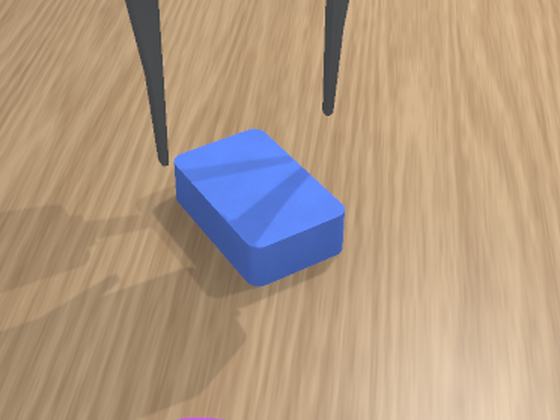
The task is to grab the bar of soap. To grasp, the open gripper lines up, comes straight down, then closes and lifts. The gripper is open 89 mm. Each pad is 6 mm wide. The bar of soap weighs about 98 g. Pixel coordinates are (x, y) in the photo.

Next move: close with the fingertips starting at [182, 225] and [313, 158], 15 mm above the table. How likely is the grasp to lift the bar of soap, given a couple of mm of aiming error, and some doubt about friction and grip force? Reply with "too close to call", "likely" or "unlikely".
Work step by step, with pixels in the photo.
Way in: clear.
The fingers overlap it by 10 mm from their tips.
Width at the pads: 56 mm
Once gripped, the pads press on it about 10° from head-on.
Weight: about 98 g
Center of mass: [256, 202], 7 mm horizontally from the middle of where it's gripped
The pads can hold that.
Answer: likely
